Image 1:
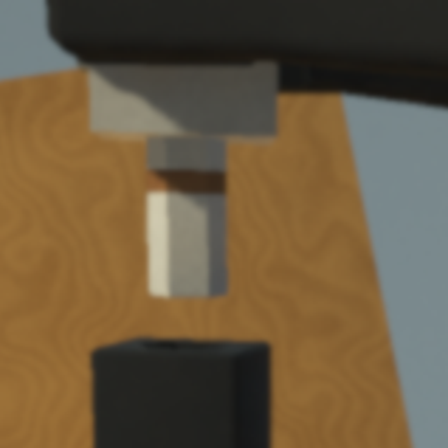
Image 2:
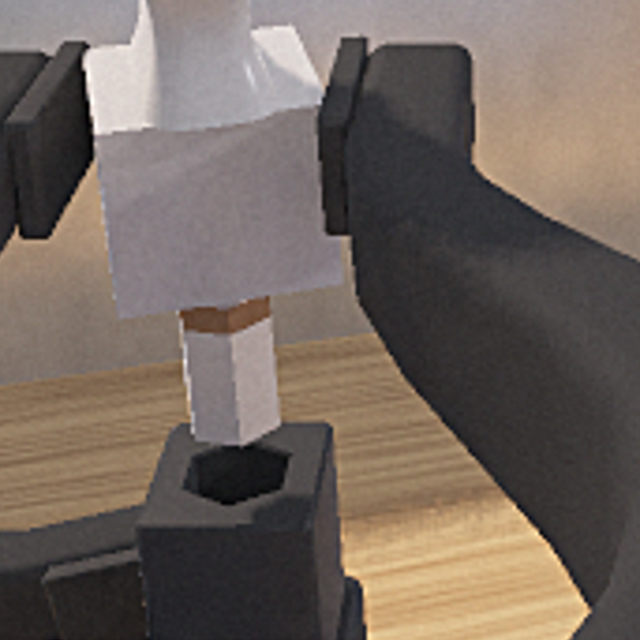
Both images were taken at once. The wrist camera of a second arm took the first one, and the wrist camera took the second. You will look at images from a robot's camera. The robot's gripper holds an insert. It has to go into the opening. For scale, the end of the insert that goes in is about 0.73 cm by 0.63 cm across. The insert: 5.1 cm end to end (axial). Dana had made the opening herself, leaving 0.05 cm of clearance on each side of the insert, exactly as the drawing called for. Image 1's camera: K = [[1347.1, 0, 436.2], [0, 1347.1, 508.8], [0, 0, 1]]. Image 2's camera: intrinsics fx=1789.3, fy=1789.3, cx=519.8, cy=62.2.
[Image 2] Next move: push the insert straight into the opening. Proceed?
No. Twist the insert 17 degrees clockwise, as seen from its tail end. Then push it straight in.
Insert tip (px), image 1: (188, 295)
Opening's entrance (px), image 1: (184, 344)
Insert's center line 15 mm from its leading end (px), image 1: (186, 132)
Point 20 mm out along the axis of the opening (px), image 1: (180, 128)
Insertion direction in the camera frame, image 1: [-0.02, 0.98, 0.21]
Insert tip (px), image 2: (234, 421)
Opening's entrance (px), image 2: (237, 471)
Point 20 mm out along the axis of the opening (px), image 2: (214, 236)
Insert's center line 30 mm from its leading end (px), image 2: (198, 49)
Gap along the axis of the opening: 5 mm
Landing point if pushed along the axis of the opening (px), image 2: (240, 474)
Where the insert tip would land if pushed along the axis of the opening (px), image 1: (189, 344)
